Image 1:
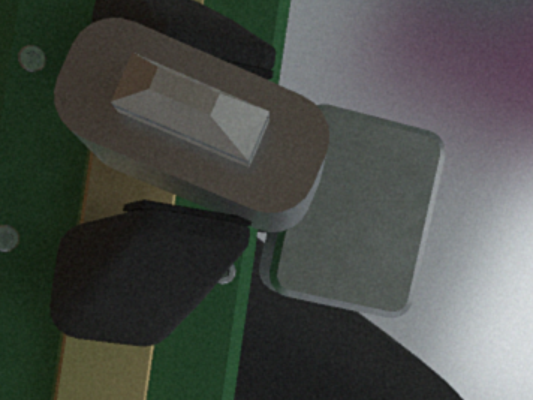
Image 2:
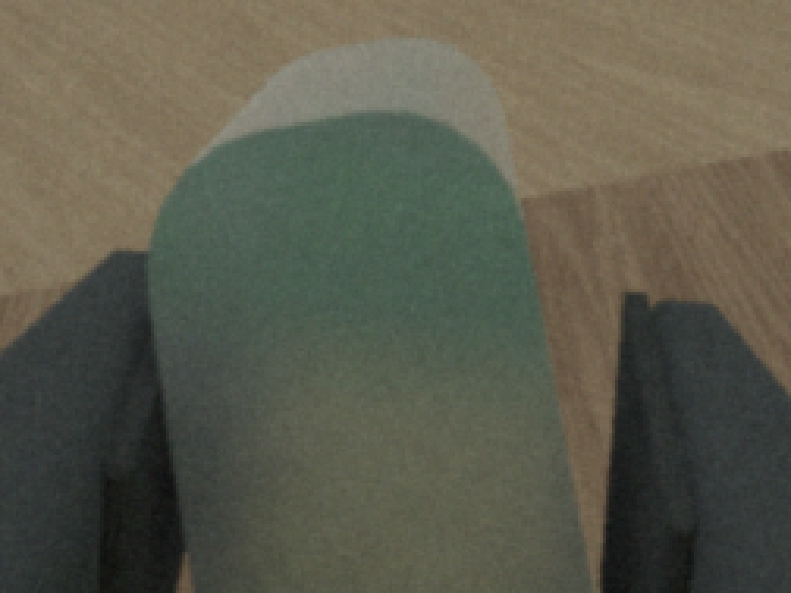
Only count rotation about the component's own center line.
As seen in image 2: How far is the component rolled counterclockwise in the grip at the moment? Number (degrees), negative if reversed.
14
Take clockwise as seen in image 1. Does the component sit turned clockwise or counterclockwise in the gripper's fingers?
clockwise
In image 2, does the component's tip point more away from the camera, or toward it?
away
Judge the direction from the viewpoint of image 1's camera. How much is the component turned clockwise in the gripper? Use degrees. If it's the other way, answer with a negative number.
14
